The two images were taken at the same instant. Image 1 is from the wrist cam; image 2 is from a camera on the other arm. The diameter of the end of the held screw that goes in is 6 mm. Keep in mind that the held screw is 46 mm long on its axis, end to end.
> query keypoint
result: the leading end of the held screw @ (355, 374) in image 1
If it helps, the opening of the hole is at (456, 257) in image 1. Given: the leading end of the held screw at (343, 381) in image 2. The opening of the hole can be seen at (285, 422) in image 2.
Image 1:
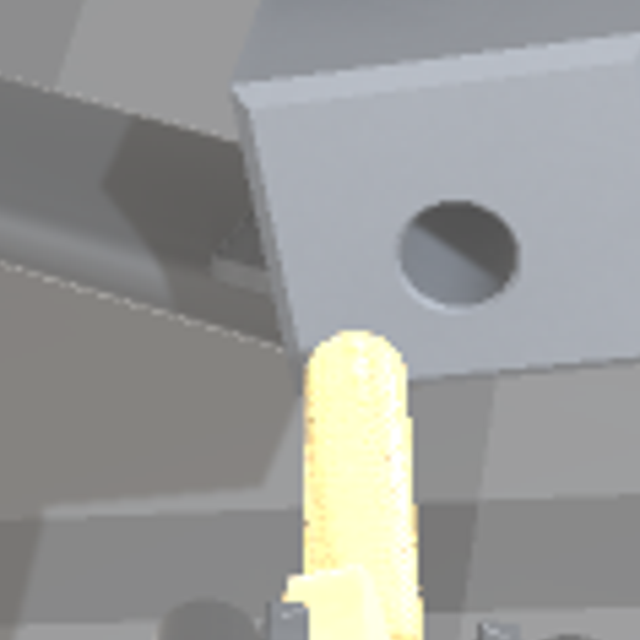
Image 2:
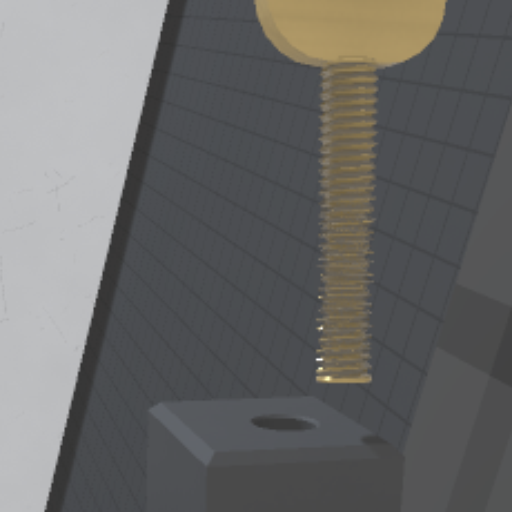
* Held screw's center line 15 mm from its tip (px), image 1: (359, 505)
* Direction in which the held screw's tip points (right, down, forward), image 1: [0.08, -0.49, 0.87]
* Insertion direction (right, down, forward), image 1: [0.21, -0.50, 0.84]
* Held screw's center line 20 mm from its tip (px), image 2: (347, 186)
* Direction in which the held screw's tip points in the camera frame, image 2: [0.00, 0.99, 0.15]
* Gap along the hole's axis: 6 mm
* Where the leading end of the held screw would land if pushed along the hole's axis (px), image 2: (340, 434)
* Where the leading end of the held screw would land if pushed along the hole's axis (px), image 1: (366, 327)
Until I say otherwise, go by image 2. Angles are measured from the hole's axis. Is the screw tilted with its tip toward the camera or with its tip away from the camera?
It's tilted 7° with its tip toward the camera.
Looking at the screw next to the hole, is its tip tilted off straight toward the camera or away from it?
Its tip is tilted off toward the camera.
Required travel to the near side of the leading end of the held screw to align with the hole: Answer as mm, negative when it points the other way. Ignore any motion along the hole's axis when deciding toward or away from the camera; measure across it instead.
-4
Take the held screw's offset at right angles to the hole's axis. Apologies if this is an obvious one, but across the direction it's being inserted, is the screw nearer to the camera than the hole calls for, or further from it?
nearer
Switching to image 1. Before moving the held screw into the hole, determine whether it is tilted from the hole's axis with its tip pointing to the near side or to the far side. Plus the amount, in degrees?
2° to the far side
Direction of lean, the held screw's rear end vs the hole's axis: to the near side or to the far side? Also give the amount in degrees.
2° to the near side
